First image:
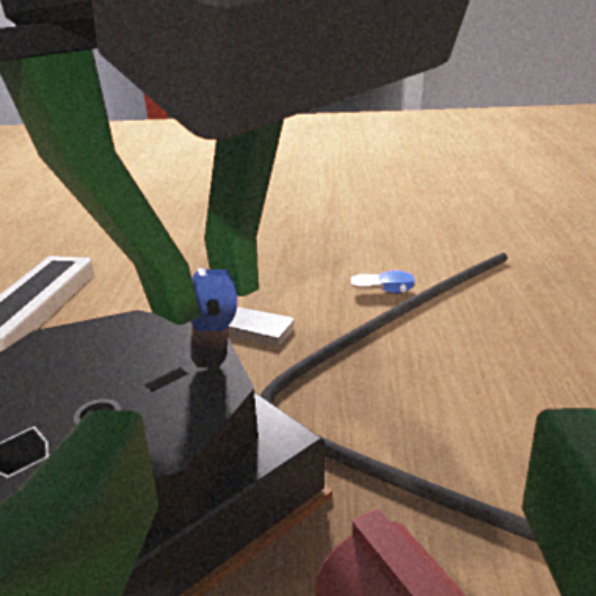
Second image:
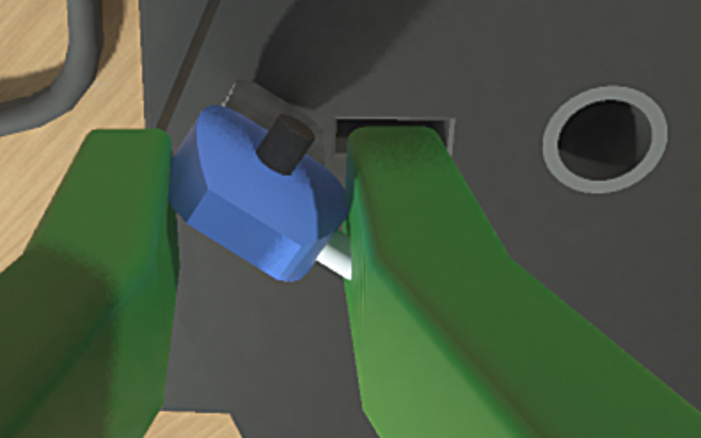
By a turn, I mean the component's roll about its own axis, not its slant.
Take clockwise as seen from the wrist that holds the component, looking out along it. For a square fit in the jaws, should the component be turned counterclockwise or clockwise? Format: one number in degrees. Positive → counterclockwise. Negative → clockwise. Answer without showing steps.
+31.7
